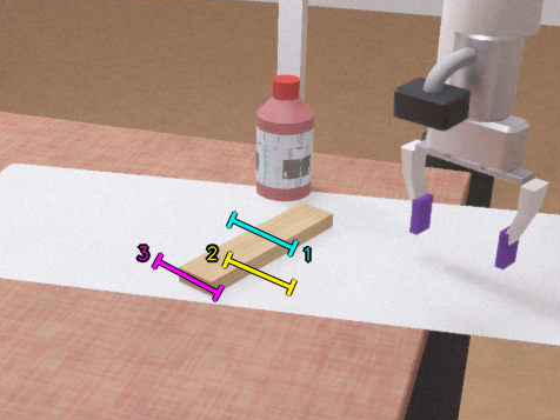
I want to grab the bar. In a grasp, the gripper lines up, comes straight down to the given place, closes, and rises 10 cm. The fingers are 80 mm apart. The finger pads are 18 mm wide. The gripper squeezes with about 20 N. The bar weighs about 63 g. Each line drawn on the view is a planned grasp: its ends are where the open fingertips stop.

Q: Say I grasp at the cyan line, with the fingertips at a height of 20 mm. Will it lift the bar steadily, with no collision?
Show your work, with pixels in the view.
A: Open fingertips: (231, 219) and (293, 248)
Way in: clear.
Between the pads: nothing. They close 6 mm short of it.
Answer: No
